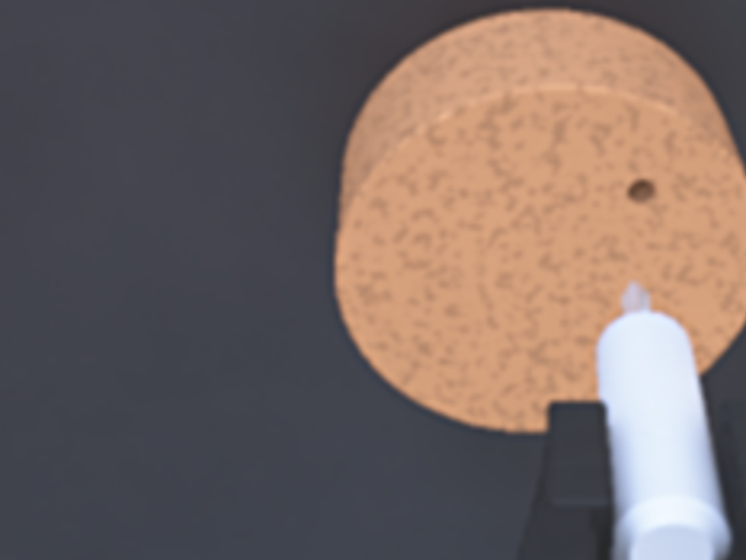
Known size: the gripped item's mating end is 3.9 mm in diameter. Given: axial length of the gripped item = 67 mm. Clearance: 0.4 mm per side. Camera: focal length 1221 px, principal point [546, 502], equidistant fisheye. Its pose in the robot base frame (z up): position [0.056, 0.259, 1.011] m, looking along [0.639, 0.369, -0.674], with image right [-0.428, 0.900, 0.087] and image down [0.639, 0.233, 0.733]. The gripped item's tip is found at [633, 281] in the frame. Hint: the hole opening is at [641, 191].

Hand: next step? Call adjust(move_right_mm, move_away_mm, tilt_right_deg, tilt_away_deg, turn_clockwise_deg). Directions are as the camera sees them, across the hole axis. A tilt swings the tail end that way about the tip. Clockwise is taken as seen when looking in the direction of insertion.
adjust(4.8, -2.4, 2, 13, 0)

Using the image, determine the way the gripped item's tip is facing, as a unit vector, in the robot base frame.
[0.15, 0.17, -0.97]

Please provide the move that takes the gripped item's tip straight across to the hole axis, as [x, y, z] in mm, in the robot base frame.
[-4.9, 2.1, 0.0]

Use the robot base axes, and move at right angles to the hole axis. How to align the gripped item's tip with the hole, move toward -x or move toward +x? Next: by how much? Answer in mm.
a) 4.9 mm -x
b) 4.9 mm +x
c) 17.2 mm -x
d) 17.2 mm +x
a
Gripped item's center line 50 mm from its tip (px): [659, 464]
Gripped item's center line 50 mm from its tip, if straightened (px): [689, 529]
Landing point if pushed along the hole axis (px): [616, 210]
